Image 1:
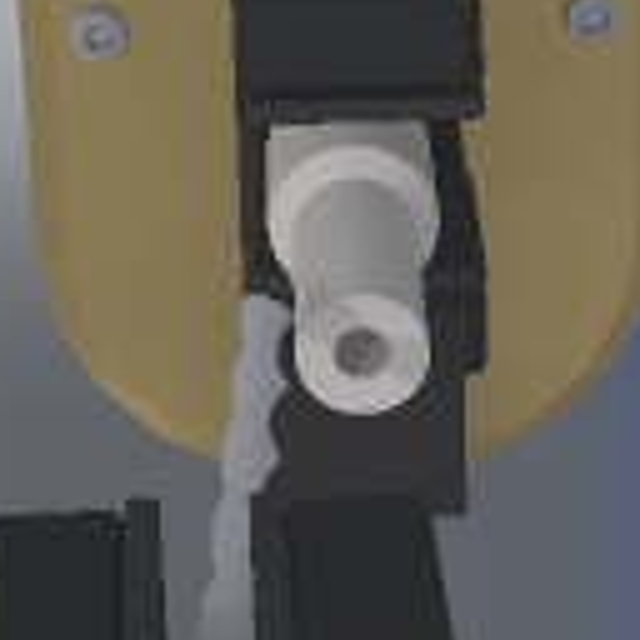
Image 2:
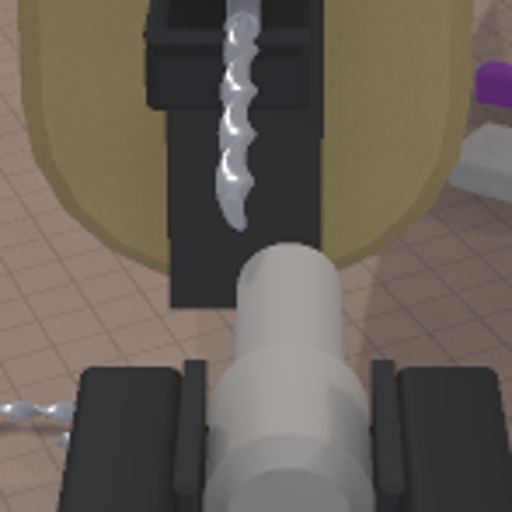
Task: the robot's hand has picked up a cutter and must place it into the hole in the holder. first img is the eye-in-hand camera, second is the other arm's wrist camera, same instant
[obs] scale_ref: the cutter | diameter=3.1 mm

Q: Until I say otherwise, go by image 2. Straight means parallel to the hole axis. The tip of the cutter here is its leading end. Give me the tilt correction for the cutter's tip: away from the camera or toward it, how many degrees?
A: Toward the camera, 3°

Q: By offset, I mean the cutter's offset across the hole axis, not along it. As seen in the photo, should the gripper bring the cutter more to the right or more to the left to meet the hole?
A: It should bring it more to the right.

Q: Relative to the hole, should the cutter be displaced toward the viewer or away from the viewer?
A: Away from the viewer

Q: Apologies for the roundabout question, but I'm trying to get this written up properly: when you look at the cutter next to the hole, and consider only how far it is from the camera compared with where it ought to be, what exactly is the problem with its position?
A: It's too close to the camera
